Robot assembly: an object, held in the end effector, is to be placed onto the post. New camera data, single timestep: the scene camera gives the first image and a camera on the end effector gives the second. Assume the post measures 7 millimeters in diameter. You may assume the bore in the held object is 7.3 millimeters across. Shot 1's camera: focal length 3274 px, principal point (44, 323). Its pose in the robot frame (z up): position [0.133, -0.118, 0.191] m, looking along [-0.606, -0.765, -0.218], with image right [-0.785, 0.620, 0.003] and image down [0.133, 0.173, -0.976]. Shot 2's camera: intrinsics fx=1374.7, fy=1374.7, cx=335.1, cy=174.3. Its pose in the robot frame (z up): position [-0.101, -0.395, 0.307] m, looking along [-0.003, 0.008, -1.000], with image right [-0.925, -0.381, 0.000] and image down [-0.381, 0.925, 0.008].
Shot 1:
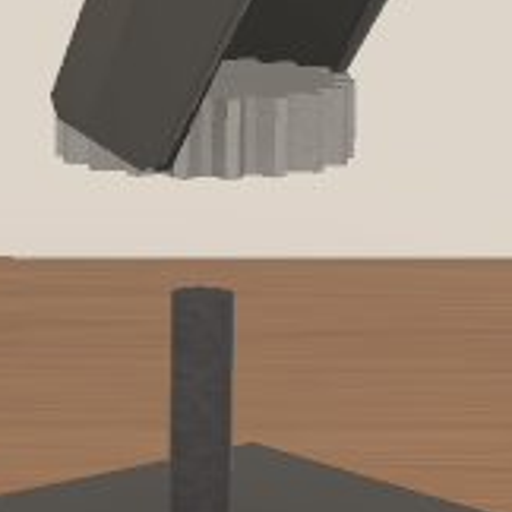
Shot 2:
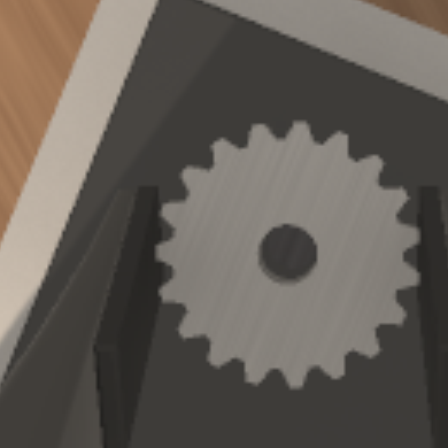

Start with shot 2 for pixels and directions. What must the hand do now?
It's lined up and straight, so push it straight on.
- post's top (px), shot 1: (202, 293)
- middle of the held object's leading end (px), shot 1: (204, 154)
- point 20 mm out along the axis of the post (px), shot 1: (205, 113)
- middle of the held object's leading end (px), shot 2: (289, 250)
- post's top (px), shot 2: (293, 243)
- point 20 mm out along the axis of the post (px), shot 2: (288, 252)
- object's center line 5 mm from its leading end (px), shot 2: (288, 252)
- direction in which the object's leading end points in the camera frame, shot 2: [0.00, -0.01, 1.00]
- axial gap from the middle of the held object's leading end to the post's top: 16 mm
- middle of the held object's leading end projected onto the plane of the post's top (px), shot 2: (293, 243)
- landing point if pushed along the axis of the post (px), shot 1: (202, 293)
